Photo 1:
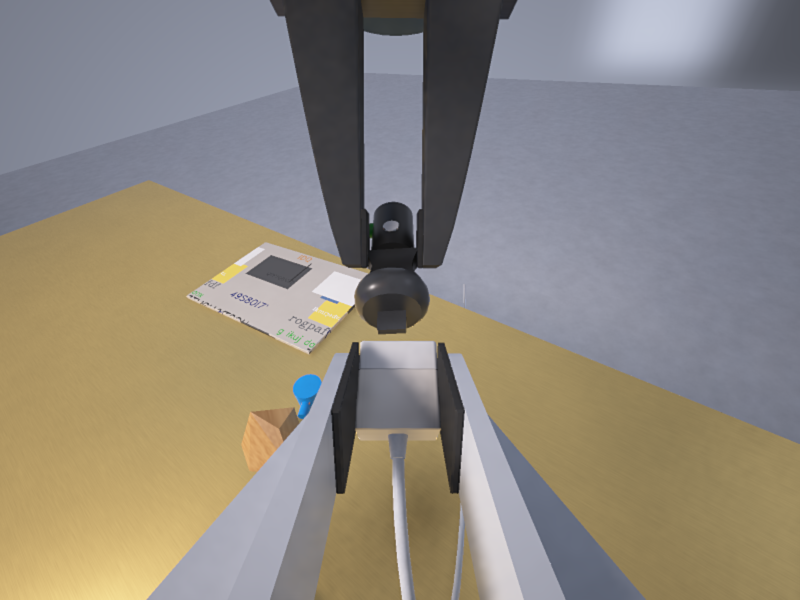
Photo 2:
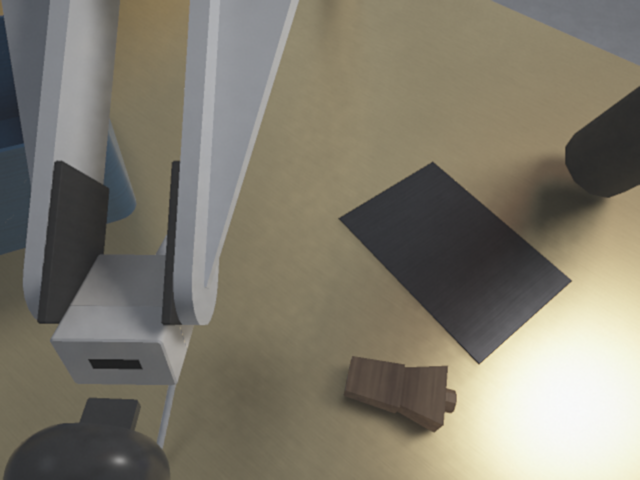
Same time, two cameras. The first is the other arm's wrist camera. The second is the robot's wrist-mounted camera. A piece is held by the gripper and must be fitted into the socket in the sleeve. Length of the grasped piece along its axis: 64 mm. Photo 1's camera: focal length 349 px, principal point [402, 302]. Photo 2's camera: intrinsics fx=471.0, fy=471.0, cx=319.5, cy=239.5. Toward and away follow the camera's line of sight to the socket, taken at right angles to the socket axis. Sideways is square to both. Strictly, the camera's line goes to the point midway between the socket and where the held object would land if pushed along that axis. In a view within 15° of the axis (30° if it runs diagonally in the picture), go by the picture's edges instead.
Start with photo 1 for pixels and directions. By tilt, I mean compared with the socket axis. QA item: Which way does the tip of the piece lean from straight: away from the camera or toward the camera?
The tip leans 9° toward the camera.
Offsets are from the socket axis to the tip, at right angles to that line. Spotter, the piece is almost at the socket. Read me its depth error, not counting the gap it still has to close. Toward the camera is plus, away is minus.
-1.4 mm
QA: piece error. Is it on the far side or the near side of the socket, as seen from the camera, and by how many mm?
Far side, 1.4 mm
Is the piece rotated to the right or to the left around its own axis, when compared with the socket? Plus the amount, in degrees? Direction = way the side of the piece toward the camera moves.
4° left
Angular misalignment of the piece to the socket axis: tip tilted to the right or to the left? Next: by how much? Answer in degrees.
0°
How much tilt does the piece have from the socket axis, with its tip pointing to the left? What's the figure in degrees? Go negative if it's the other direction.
0
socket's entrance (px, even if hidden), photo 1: [398, 351]
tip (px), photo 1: [391, 331]
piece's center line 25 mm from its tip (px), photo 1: [392, 278]
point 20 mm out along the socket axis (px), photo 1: [398, 298]
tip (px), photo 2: [115, 400]
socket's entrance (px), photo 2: [115, 364]
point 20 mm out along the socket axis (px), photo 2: [75, 460]
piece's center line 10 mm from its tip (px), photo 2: [98, 454]
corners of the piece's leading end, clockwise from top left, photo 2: [89, 397], [137, 399], [140, 404], [93, 402]
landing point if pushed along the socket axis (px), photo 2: [128, 368]
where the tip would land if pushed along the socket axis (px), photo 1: [391, 352]
